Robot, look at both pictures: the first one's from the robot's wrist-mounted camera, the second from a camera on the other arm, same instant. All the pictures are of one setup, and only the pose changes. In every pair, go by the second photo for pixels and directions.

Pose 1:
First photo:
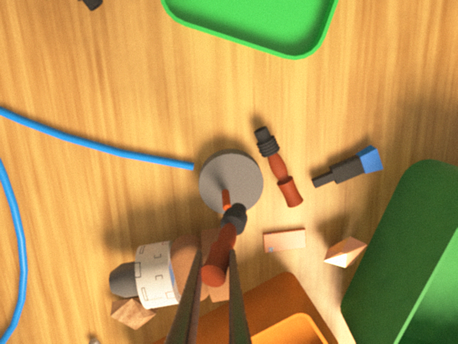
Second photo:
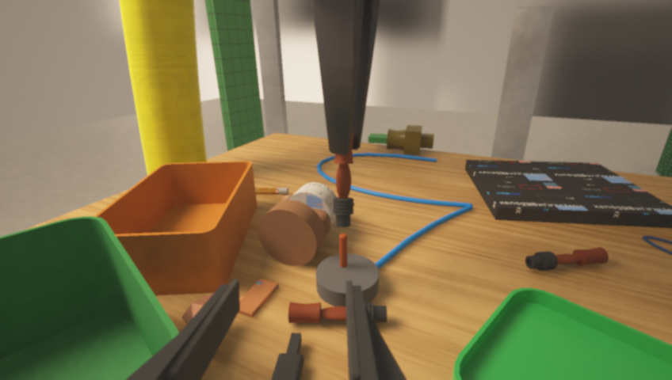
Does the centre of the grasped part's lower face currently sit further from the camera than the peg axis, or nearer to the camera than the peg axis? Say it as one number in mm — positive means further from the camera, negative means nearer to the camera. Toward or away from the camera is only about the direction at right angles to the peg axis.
-7.7

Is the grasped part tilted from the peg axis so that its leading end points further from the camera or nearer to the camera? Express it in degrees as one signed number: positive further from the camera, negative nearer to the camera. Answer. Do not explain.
-16.7

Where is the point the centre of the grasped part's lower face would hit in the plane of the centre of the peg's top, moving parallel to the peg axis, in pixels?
[343, 240]

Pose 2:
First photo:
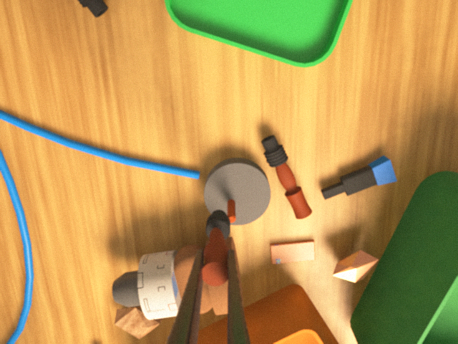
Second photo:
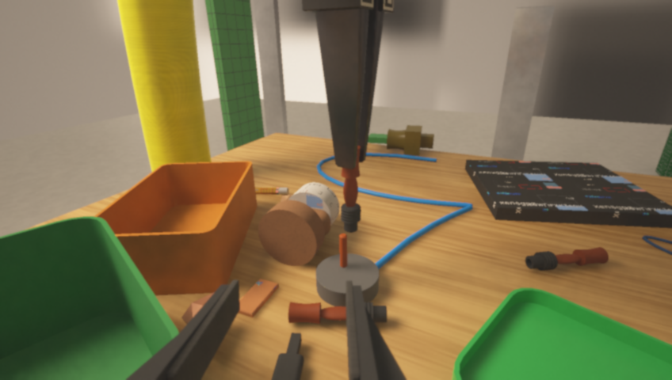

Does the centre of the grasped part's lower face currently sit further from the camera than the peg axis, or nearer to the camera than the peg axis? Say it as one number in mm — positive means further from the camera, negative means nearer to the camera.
5.8

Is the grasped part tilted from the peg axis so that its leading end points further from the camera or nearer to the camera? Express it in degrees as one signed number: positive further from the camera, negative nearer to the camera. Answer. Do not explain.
-0.1

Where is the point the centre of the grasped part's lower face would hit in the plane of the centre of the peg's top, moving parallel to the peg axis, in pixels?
[350, 230]

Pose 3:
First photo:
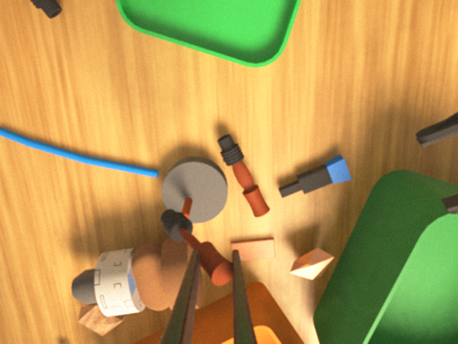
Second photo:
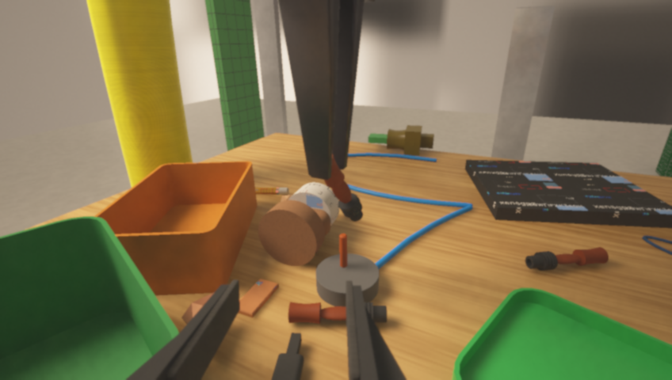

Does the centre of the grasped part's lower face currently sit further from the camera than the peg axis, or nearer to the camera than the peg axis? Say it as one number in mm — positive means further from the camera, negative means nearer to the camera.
4.0

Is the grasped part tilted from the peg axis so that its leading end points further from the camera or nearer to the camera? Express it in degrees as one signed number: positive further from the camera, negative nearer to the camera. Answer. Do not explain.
28.0

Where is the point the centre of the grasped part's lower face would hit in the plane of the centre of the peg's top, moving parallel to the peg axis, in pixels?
[356, 231]

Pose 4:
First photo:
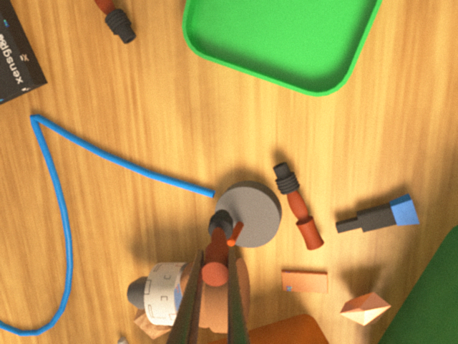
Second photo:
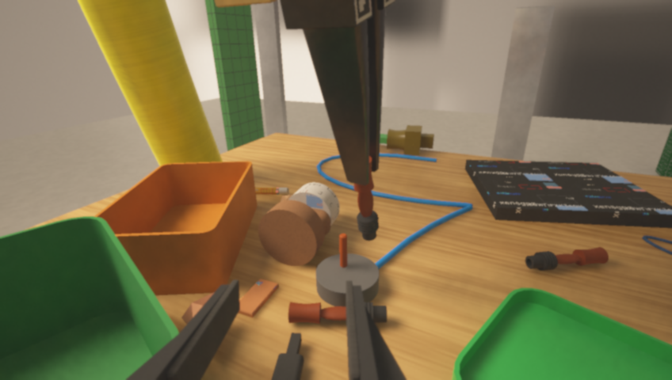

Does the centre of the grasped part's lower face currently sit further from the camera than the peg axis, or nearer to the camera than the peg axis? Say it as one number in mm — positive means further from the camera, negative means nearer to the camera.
-3.5

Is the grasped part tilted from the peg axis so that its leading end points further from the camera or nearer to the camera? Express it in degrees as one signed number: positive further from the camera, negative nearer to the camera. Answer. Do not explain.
11.6

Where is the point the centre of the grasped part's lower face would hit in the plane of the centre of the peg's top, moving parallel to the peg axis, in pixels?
[369, 237]

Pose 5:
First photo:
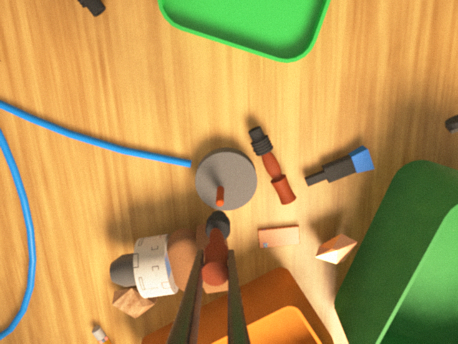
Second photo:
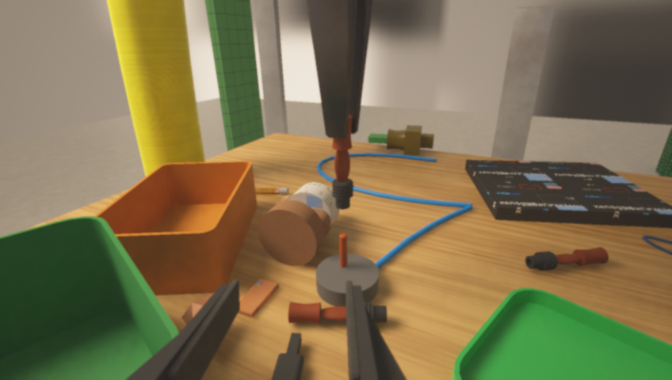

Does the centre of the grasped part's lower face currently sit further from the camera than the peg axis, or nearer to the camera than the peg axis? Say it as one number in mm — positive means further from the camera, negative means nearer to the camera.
0.0

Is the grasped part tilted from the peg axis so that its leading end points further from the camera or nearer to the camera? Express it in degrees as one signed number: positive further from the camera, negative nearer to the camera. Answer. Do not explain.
0.0

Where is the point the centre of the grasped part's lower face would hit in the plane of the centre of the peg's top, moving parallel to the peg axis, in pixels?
[343, 234]
